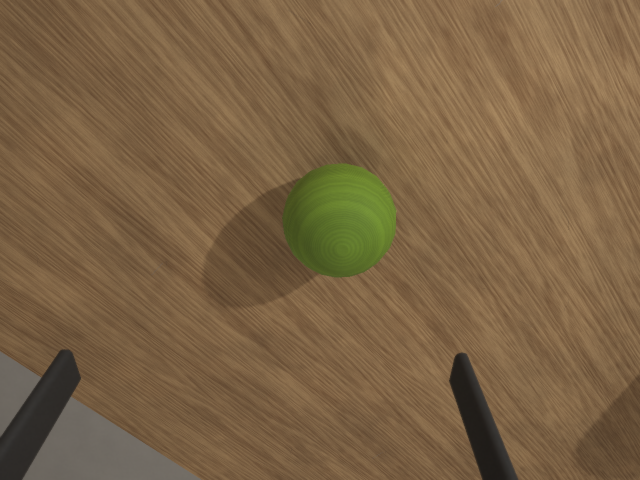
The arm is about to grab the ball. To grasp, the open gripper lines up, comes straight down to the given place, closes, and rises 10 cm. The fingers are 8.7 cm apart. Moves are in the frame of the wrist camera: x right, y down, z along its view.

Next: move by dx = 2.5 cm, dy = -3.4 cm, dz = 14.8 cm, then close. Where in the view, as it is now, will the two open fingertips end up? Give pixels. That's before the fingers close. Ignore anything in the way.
(265, 230) and (419, 232)

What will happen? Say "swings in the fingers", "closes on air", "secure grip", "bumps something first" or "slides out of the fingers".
secure grip

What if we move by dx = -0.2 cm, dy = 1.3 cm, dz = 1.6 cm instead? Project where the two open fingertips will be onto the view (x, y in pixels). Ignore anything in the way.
(101, 397) and (424, 399)

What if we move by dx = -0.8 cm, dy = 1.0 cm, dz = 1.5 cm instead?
(79, 385) and (406, 388)

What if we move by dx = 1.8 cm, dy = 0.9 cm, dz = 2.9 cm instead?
(190, 365) and (481, 367)

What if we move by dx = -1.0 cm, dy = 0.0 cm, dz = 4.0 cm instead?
(112, 329) and (383, 332)

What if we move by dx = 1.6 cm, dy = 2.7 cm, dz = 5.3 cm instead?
(206, 400) and (453, 402)

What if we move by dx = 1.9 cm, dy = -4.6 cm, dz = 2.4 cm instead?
(189, 179) and (491, 184)
